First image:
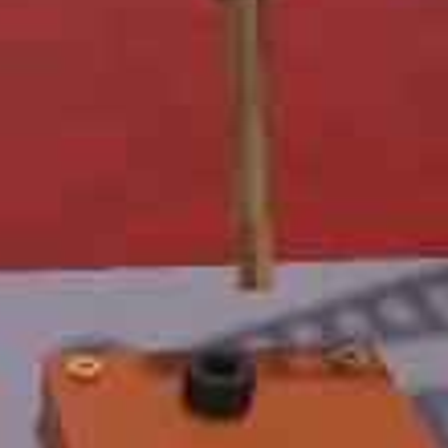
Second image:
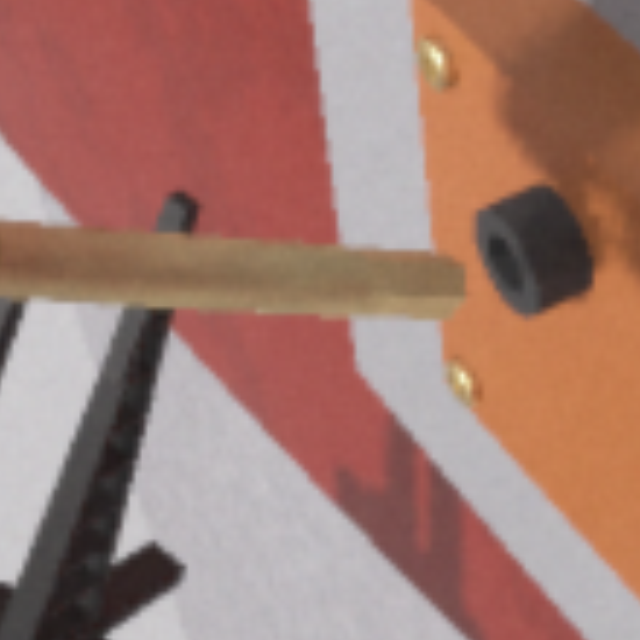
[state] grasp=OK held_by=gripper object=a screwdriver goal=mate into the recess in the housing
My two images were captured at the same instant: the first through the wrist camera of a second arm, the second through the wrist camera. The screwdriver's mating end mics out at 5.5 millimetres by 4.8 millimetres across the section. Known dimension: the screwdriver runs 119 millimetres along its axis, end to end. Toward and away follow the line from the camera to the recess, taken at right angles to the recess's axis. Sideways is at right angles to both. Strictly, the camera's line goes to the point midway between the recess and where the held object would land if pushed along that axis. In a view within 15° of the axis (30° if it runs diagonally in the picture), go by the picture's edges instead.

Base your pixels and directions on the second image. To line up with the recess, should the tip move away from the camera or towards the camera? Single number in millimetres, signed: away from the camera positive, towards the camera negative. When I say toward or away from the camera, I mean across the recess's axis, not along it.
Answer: +9
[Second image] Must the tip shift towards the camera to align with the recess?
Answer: no
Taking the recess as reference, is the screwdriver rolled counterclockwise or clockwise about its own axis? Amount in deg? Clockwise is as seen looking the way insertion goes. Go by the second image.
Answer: Hard to tell from this view: somewhere between 44 degrees clockwise and 4 degrees clockwise. A closer look or another angle would help.
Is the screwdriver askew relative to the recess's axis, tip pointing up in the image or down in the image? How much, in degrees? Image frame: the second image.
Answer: down, 22 degrees
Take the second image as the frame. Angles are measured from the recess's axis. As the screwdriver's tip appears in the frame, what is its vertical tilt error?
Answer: Tip tilted down
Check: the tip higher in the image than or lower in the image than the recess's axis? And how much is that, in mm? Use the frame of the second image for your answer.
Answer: 0 mm
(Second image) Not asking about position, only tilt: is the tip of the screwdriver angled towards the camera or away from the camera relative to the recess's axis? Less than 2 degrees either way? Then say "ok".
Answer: away
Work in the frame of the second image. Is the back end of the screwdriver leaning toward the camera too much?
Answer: Yes
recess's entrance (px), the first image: (221,366)
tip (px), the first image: (256,290)
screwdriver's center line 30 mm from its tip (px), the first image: (247,83)
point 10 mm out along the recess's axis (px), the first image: (230,307)
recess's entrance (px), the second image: (505,263)
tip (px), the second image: (450,286)
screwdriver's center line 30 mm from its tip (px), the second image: (125,267)
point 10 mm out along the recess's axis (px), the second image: (405,311)
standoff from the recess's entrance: 9 mm
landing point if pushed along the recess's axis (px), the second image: (540,243)
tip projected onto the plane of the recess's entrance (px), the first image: (247,339)
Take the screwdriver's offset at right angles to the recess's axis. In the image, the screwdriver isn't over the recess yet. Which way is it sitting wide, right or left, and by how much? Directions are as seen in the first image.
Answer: Right, 3 mm
